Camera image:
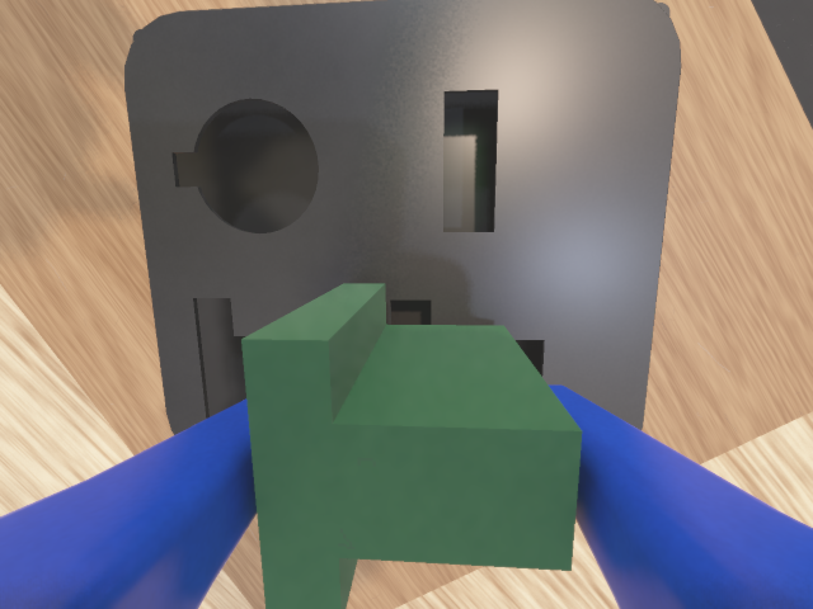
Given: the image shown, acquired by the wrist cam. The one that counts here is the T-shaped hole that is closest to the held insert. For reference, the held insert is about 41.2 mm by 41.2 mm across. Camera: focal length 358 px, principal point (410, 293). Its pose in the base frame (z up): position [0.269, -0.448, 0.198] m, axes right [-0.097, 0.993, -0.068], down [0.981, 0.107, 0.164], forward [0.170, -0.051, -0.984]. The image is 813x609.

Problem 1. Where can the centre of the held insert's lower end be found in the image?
(423, 360)

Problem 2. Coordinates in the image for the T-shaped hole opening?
(466, 373)

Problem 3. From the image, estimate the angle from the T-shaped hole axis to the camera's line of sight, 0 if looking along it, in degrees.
22°

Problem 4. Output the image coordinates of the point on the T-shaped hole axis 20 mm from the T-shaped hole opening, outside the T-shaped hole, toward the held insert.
(473, 408)

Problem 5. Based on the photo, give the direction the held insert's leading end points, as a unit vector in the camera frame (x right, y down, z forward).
[0.07, -0.17, 0.98]

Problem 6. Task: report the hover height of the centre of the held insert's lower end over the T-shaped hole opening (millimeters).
4 mm

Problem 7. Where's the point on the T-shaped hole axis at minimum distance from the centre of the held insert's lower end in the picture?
(467, 380)

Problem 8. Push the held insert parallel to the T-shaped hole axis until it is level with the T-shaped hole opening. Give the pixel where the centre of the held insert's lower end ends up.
(424, 355)

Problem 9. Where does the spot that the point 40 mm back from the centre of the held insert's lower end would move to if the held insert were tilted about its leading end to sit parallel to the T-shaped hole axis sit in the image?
(415, 450)

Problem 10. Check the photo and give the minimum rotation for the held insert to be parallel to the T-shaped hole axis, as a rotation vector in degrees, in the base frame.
[0, 0, 0]

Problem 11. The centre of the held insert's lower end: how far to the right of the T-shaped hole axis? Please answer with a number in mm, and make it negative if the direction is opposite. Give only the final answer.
-11

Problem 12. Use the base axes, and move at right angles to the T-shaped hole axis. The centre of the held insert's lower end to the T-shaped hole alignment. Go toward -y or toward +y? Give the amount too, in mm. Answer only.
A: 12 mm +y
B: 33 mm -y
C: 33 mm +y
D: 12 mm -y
A

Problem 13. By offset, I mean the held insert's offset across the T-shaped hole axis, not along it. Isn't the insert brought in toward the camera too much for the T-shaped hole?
Yes

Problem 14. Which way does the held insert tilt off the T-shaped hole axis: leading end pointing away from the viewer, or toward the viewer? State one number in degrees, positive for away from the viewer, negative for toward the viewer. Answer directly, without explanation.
0
